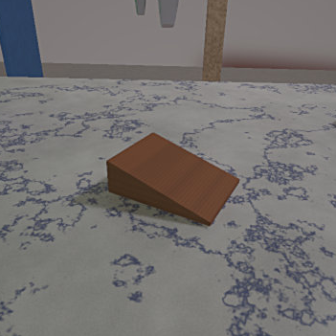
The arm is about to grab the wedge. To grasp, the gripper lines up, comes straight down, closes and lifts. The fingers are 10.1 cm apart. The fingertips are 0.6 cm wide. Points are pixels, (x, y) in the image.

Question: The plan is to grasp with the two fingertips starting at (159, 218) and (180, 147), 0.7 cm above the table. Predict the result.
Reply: It's held firmly, and lifts cleanly.
